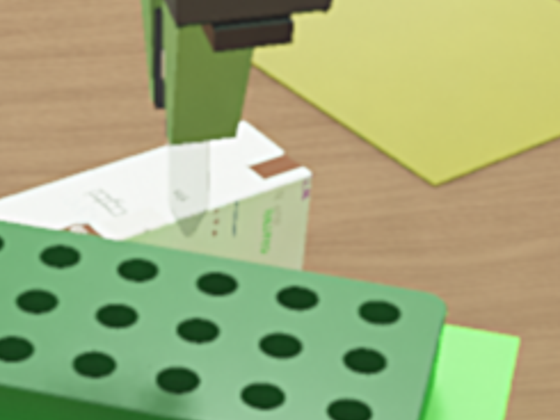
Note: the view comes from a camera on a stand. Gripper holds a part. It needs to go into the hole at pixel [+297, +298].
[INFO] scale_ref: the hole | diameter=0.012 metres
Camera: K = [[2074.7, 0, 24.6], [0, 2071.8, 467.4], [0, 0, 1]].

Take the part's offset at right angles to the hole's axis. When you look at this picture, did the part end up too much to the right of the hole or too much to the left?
left

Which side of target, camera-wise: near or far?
Near.

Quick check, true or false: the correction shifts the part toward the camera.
False

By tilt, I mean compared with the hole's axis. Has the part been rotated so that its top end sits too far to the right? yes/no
no
